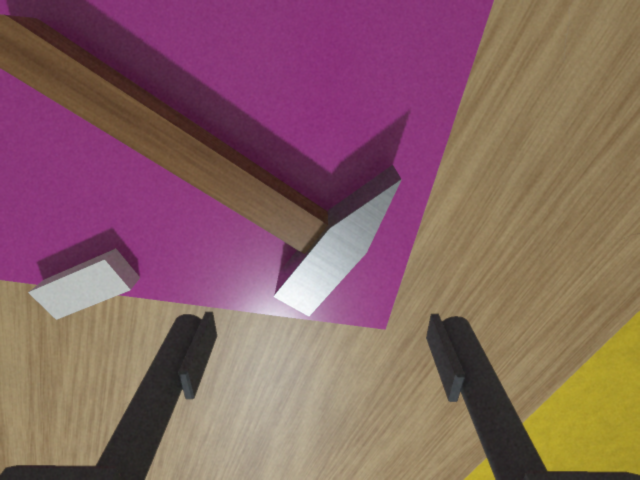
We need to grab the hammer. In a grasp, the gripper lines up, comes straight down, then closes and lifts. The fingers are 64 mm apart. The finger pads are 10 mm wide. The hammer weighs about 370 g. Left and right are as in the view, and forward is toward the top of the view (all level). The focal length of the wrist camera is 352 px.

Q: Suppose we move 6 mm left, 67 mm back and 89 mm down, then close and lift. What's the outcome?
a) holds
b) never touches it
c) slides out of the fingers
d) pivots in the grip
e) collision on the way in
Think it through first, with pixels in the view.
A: Open fingertips: (261, 307) and (365, 308)
Their height above the table: 14 mm
Way in: clear.
The fingers overlap it by 10 mm from their tips.
They meet a corner or a slope.
That's too steep for friction to hold.
Answer: c

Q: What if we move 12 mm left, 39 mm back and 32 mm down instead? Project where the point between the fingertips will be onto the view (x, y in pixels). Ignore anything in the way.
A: (294, 343)

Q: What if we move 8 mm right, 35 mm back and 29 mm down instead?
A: (341, 340)

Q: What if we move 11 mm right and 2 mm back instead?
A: (357, 329)

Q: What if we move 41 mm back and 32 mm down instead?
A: (321, 344)

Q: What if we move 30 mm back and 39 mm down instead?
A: (321, 315)

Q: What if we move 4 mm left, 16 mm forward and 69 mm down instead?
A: (312, 192)

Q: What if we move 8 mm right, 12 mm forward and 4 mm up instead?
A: (349, 303)

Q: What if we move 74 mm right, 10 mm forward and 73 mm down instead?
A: (481, 201)
